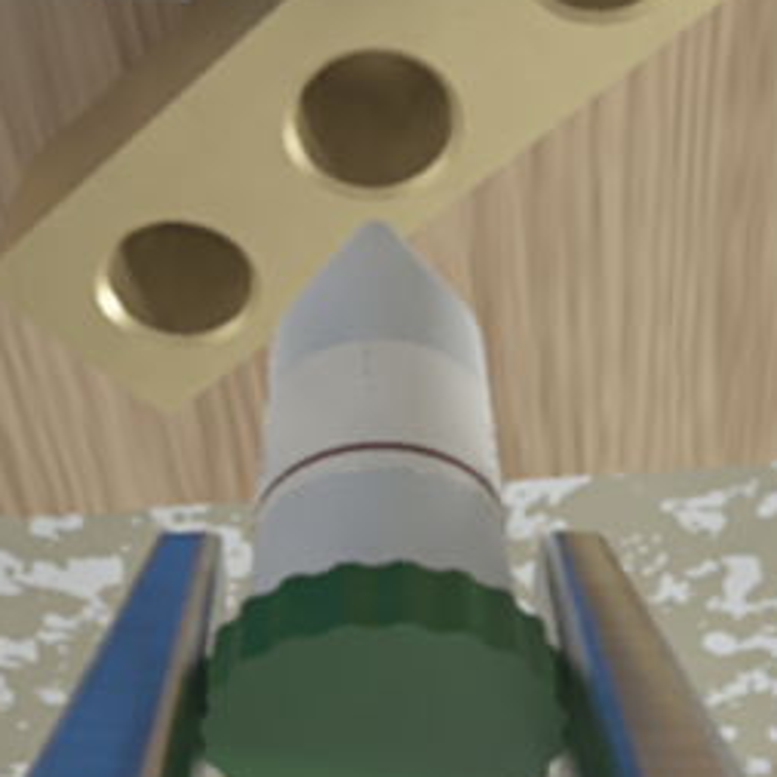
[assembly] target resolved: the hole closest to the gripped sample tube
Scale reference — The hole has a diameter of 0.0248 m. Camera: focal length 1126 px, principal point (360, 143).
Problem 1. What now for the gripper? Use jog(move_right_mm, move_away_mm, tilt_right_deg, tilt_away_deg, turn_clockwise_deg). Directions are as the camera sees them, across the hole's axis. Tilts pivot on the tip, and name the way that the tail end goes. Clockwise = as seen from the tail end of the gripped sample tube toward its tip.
jog(0.1, 0.1, 0, 0, 0)
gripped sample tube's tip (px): (374, 238)
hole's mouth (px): (373, 127)
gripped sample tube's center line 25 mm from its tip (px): (377, 371)
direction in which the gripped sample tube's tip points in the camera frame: [0.00, -0.53, 0.85]
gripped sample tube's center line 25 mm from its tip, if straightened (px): (377, 371)
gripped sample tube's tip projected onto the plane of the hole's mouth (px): (372, 126)
